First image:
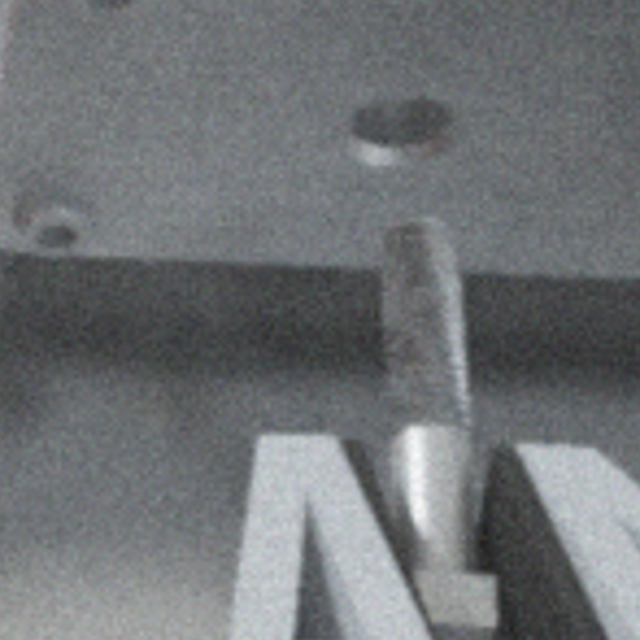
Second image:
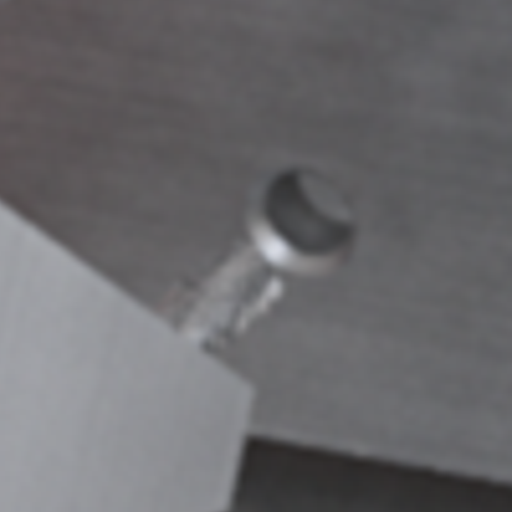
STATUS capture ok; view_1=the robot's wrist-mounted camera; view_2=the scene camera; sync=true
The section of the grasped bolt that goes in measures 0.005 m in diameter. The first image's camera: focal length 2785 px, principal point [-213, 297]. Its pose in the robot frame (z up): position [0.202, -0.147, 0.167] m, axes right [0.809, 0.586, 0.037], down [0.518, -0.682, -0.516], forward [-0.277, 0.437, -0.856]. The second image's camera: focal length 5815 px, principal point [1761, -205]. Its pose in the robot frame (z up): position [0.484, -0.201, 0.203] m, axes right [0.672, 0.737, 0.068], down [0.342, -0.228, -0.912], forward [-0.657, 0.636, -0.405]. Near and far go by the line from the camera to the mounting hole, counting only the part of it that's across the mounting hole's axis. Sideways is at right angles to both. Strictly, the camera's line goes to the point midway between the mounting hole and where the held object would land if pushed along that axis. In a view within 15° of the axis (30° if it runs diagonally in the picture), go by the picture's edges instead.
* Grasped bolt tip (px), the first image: [418, 237]
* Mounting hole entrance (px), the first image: [399, 132]
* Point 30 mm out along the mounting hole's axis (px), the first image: [442, 539]
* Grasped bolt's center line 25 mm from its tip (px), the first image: [437, 580]
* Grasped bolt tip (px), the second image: [249, 276]
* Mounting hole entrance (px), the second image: [300, 220]
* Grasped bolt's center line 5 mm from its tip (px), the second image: [208, 309]
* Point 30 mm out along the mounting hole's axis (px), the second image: [78, 439]
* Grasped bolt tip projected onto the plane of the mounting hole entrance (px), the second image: [307, 218]
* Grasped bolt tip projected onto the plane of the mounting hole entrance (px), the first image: [407, 131]
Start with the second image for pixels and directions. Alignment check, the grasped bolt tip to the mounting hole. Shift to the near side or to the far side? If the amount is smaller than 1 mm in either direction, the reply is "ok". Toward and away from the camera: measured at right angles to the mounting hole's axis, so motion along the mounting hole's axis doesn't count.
ok
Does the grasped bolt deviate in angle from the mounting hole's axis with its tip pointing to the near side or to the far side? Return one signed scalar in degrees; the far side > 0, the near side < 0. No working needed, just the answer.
-0.5
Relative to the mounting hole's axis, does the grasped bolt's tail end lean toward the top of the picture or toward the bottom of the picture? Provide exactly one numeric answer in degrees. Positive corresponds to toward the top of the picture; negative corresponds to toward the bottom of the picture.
3.6
